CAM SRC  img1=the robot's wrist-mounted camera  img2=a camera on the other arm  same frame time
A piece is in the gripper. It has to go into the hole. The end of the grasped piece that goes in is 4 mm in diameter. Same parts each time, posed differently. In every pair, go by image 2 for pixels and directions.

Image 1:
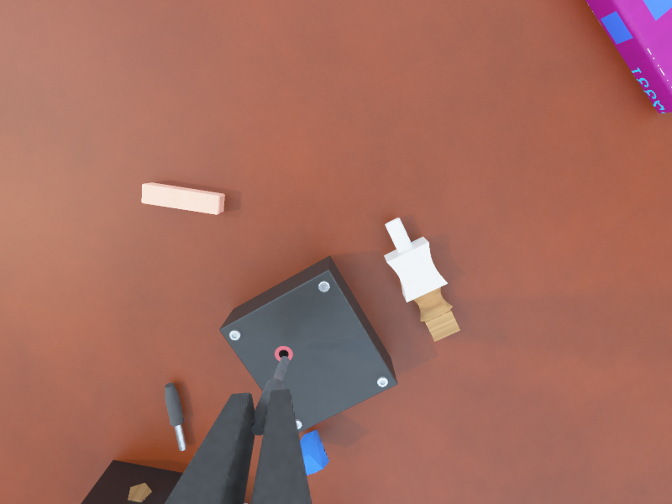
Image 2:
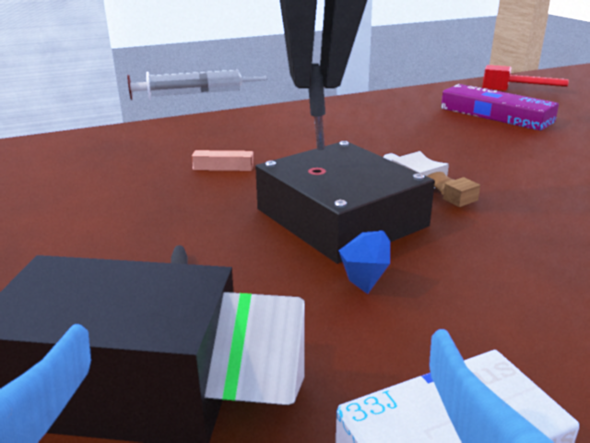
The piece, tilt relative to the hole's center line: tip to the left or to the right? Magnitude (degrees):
5 degrees right
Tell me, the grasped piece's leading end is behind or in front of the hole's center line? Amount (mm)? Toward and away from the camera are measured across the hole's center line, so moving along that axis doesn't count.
4 mm behind
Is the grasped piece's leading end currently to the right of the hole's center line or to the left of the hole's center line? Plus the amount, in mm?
2 mm right

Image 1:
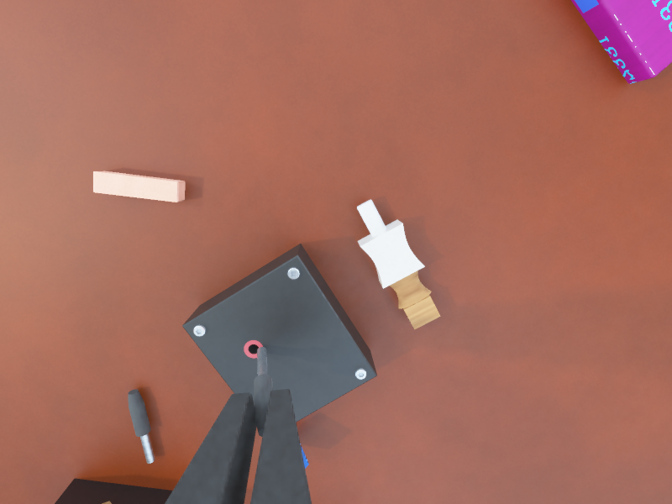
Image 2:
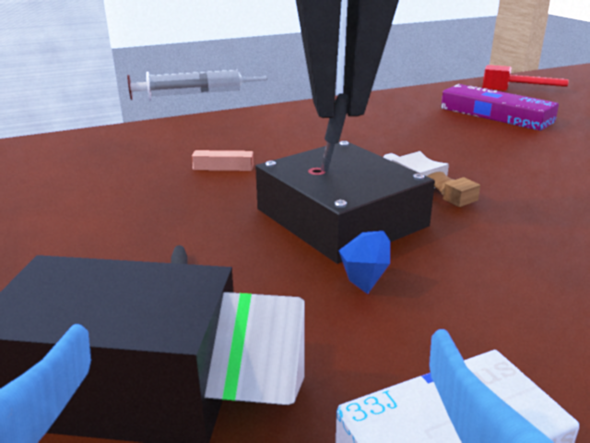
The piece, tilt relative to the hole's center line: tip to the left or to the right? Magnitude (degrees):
11 degrees left
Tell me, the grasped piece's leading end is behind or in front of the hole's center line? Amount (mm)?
0 mm
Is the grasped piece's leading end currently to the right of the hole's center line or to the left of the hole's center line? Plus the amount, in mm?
3 mm right

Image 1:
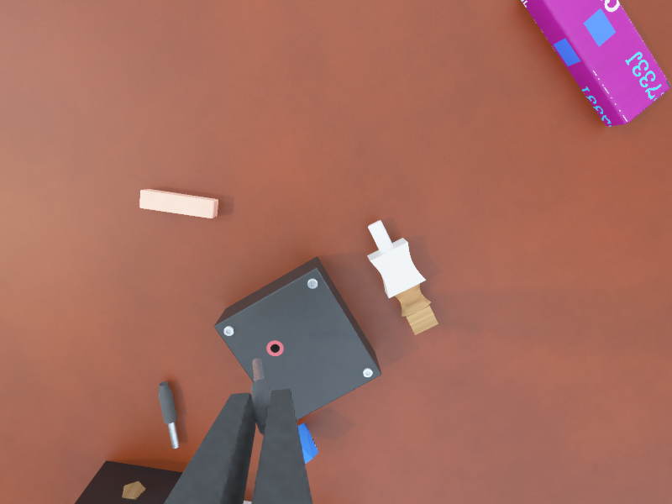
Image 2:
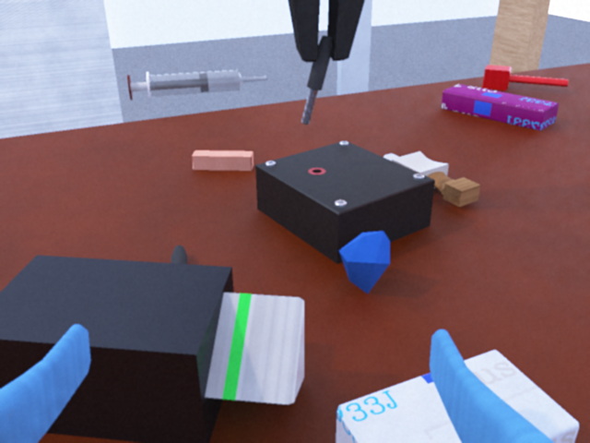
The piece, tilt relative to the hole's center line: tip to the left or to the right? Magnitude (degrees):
14 degrees left
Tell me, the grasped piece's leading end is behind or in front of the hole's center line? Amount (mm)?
5 mm behind
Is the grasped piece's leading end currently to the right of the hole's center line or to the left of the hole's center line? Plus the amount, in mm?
6 mm left

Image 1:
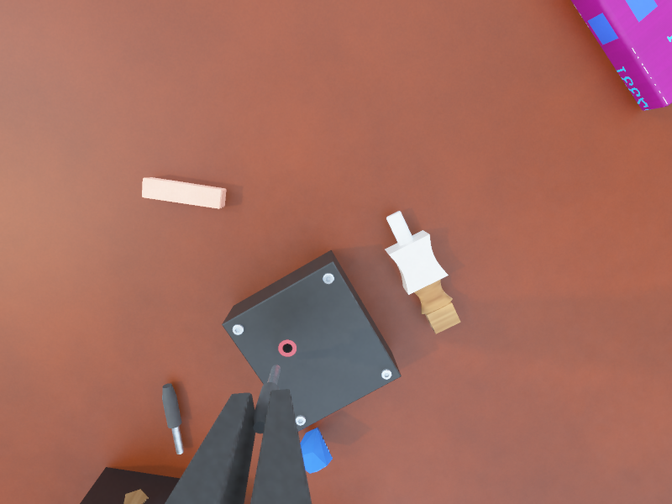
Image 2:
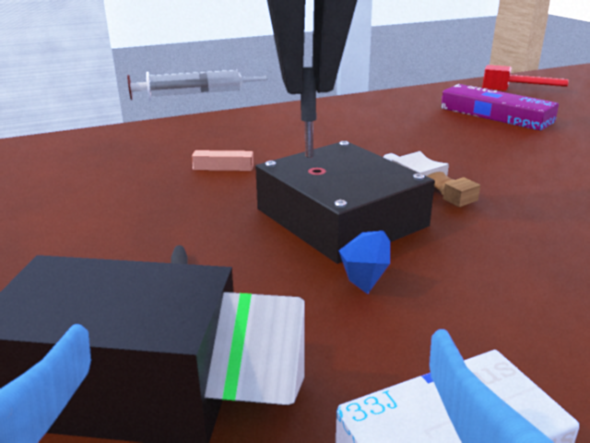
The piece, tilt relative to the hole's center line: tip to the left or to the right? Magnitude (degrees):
1 degree right
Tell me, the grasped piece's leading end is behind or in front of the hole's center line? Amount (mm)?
5 mm in front
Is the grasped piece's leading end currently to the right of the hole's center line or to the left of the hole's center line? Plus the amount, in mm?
4 mm left

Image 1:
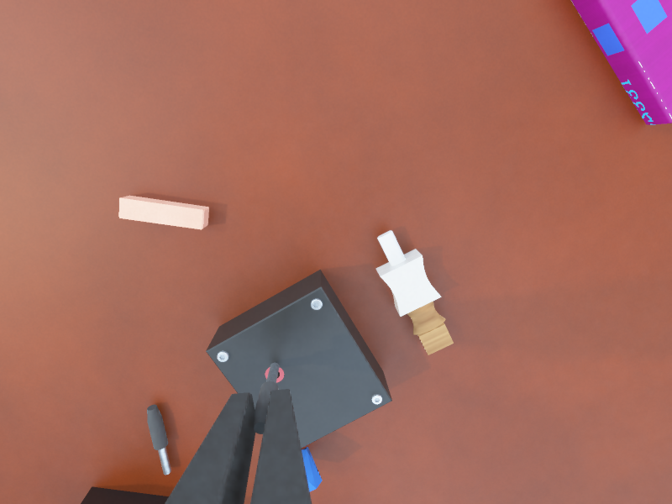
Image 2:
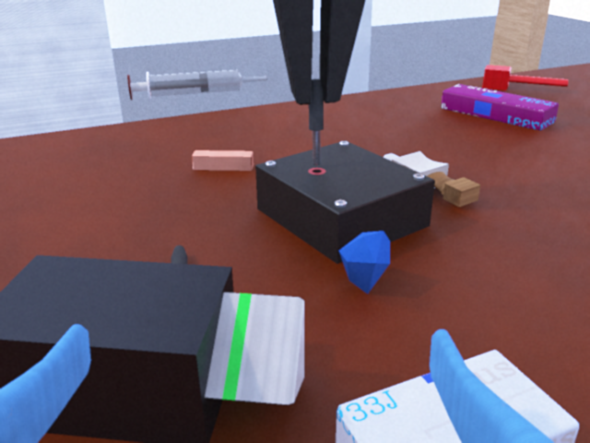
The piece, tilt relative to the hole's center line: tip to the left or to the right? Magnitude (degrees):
1 degree right
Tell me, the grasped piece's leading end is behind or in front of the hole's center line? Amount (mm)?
5 mm behind
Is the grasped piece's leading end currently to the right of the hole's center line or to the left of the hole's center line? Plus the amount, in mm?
0 mm
